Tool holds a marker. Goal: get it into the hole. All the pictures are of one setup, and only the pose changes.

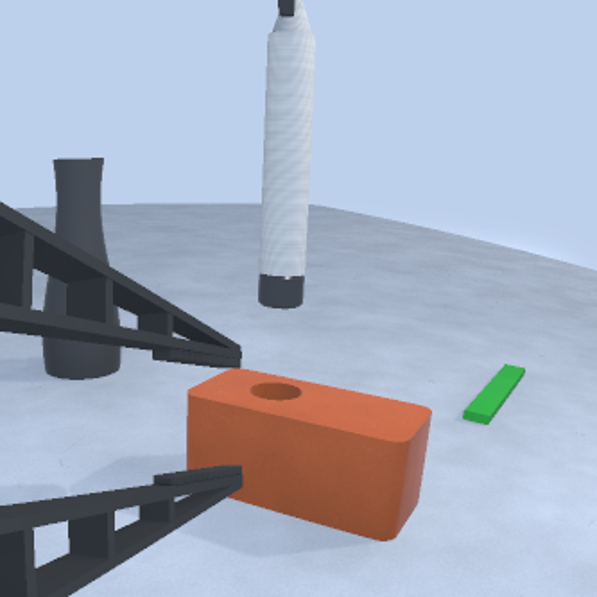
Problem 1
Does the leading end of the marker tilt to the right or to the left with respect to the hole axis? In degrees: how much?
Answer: 0°
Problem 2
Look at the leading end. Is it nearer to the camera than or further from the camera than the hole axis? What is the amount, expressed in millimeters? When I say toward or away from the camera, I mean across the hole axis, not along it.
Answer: 0 mm
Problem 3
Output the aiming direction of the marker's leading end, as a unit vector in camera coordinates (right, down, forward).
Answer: [-0.03, 0.93, 0.36]

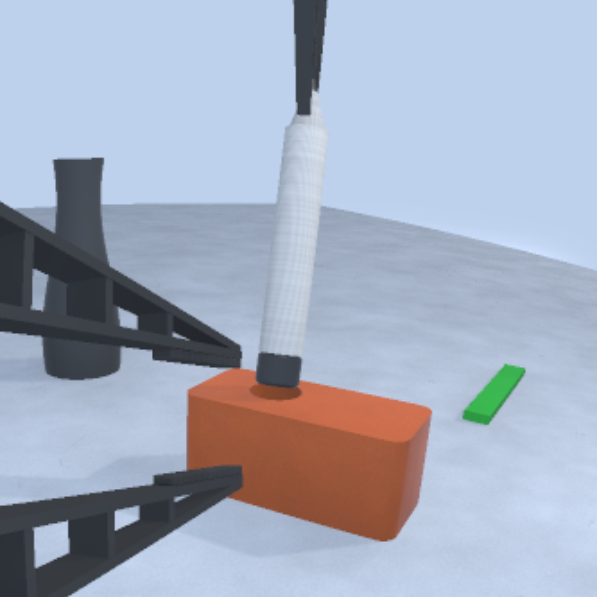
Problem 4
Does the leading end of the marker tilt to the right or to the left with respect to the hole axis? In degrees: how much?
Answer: Left, 4°
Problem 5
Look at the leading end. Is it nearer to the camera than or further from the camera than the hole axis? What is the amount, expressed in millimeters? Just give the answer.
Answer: Nearer, 2 mm
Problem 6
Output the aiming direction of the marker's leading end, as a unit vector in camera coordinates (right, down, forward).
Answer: [-0.12, 0.99, 0.12]

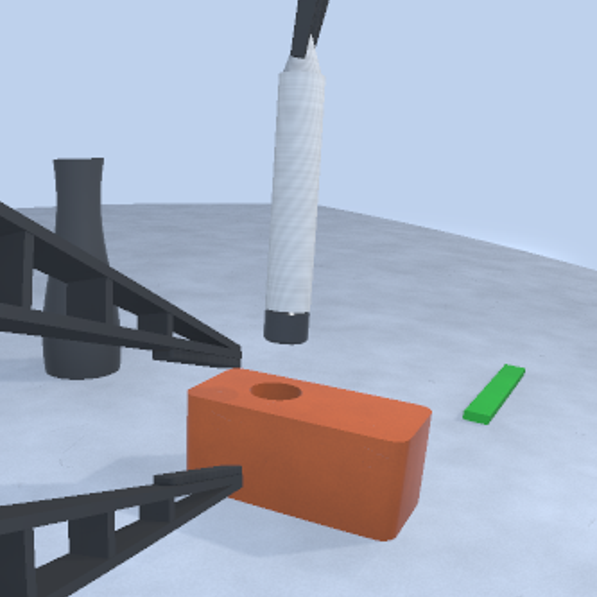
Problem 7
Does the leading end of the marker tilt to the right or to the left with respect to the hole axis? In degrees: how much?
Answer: Left, 1°
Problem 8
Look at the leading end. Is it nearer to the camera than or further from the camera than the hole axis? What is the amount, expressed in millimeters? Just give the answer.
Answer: 0 mm
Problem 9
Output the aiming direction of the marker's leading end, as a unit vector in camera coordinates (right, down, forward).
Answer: [-0.06, 0.95, 0.29]

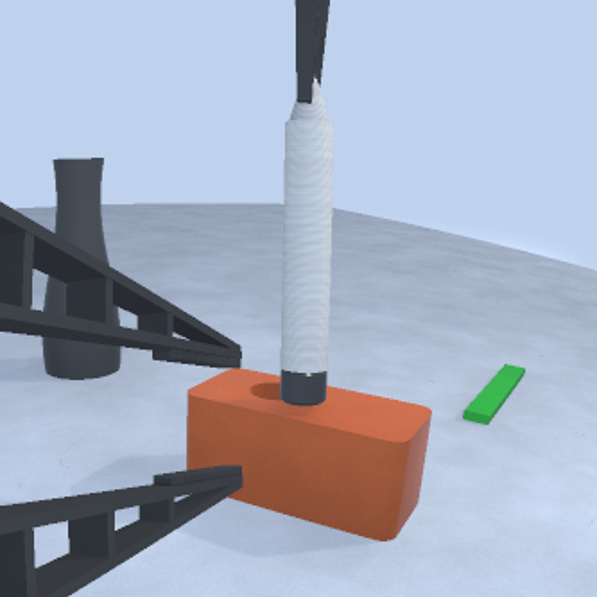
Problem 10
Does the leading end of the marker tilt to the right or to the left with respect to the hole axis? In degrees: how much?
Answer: Right, 2°
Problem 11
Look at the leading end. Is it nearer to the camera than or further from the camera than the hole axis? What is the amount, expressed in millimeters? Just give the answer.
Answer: Nearer, 14 mm
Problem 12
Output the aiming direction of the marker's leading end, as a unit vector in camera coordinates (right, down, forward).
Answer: [-0.01, 0.97, 0.25]

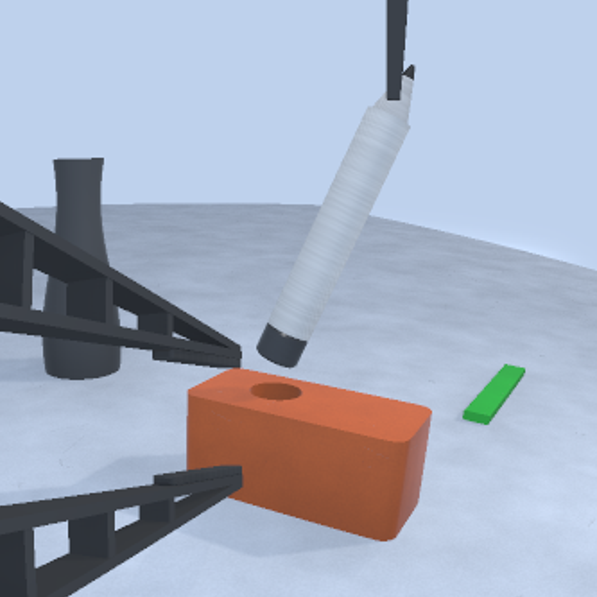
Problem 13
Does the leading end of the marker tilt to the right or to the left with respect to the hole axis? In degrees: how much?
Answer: Left, 22°
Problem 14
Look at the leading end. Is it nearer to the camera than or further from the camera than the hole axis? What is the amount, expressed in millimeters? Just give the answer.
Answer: Nearer, 2 mm
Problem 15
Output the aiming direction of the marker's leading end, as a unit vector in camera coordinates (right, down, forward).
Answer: [-0.40, 0.86, 0.32]

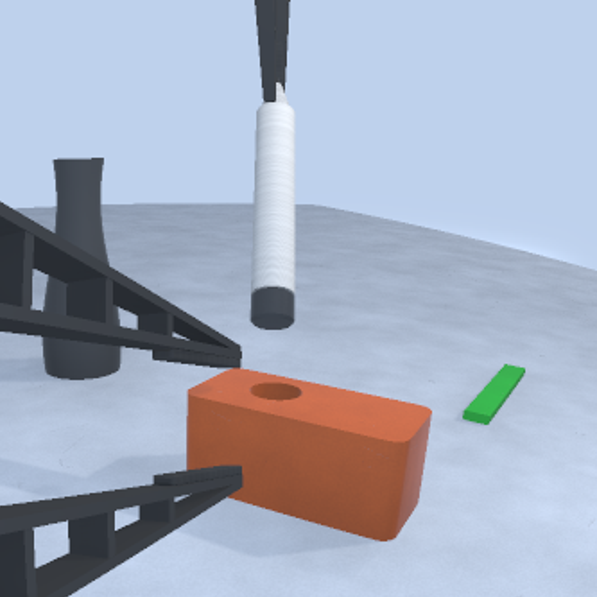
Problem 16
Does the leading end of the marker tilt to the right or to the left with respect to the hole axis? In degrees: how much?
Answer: Right, 2°
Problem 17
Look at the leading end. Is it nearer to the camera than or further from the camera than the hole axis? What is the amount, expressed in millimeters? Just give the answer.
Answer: Further, 3 mm
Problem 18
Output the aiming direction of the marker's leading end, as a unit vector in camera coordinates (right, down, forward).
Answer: [-0.03, 0.97, -0.22]

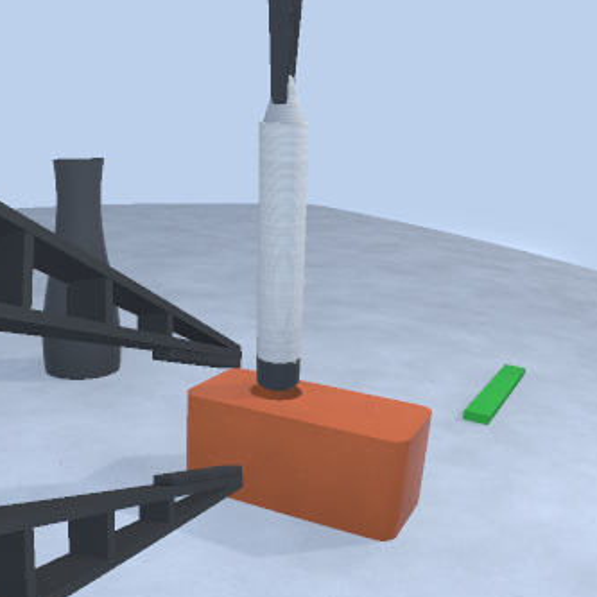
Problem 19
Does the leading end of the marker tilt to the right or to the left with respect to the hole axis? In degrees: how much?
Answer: Right, 1°
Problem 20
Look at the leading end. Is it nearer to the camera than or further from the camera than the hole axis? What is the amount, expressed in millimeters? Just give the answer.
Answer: Further, 3 mm
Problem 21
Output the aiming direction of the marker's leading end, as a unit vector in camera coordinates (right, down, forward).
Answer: [0.00, 0.88, 0.47]

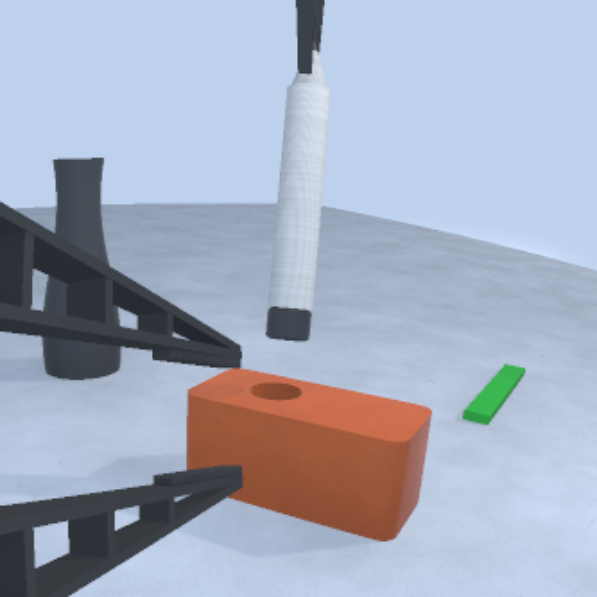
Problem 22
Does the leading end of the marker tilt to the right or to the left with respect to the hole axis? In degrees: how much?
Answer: Left, 2°
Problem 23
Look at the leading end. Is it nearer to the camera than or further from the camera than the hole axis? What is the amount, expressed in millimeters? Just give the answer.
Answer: Further, 3 mm
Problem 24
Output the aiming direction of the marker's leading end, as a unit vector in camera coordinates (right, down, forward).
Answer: [-0.09, 0.99, 0.14]
